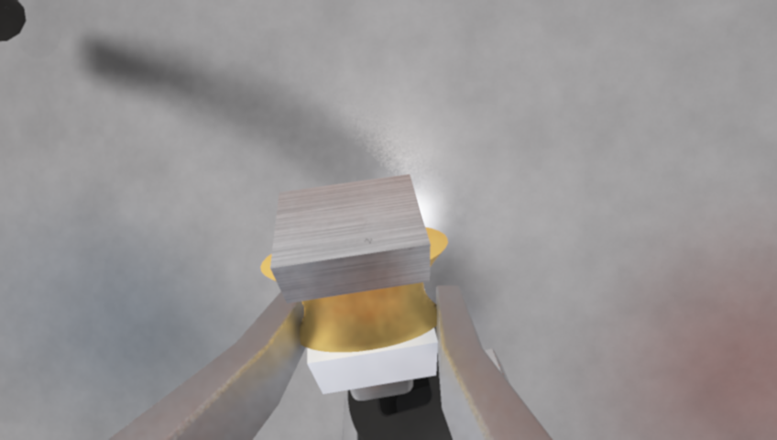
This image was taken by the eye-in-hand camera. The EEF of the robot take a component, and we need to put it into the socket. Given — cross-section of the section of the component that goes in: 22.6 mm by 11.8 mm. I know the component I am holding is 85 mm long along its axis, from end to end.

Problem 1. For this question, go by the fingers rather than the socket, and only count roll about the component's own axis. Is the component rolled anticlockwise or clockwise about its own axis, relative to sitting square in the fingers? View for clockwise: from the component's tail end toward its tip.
anticlockwise
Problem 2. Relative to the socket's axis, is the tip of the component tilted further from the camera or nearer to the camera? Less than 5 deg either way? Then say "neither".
further
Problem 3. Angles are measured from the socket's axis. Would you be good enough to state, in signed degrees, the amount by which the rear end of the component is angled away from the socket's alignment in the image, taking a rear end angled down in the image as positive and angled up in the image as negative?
-16.9°
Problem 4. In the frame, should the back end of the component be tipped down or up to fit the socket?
down
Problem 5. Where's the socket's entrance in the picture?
(403, 393)
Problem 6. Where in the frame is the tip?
(381, 381)
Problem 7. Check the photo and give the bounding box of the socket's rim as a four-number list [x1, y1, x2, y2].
[376, 370, 432, 417]
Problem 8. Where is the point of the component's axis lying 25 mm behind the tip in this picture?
(375, 350)
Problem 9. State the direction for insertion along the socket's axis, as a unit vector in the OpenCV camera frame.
[0.41, 0.55, 0.73]
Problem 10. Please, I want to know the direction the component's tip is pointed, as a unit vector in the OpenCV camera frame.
[0.07, 0.71, 0.70]
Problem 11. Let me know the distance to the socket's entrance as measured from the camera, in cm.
16.8 cm
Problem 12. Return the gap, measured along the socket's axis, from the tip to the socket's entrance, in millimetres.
21.5
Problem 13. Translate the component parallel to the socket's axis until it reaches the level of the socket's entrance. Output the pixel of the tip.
(403, 393)
